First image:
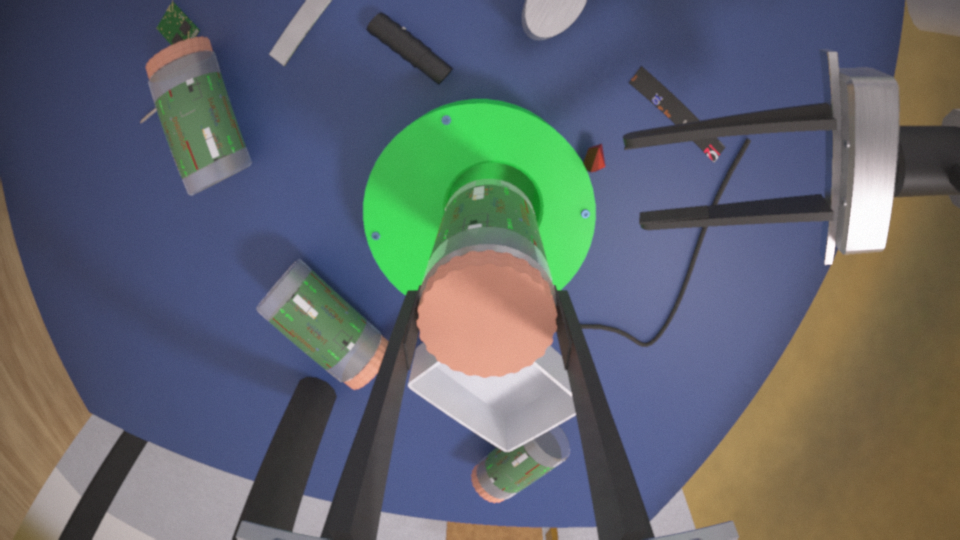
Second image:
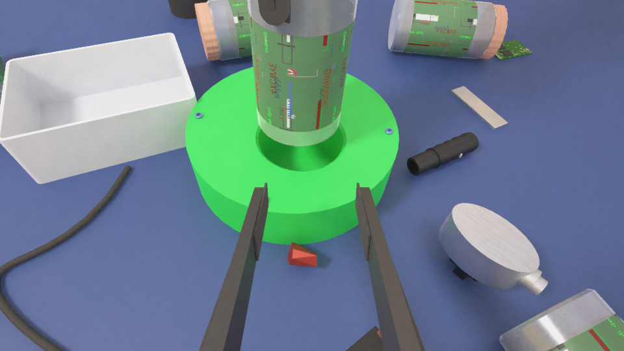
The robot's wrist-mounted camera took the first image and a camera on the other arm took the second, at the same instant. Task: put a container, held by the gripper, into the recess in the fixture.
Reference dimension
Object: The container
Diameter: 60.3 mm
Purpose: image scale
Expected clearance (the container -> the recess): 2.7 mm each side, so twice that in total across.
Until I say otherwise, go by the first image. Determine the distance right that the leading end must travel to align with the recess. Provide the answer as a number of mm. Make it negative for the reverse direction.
3
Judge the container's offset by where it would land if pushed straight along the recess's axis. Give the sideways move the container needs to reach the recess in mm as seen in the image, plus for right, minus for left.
+3 mm
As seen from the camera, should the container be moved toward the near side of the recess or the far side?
near
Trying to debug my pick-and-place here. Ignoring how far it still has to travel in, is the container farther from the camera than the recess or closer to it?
Farther
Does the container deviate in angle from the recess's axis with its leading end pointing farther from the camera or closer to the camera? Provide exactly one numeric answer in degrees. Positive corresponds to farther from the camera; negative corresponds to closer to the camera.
0
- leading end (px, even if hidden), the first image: [489, 222]
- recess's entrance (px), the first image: [493, 209]
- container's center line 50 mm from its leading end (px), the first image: [488, 255]
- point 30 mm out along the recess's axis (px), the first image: [494, 226]
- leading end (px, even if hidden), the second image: [298, 118]
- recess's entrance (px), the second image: [301, 136]
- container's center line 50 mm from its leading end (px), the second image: [300, 59]
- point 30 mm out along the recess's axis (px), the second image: [302, 106]
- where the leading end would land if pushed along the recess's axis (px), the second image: [298, 132]
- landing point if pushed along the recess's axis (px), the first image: [489, 214]
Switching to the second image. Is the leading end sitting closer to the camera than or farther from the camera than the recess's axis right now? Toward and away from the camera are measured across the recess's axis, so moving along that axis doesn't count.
farther
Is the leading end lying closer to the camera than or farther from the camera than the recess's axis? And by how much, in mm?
farther, 4 mm
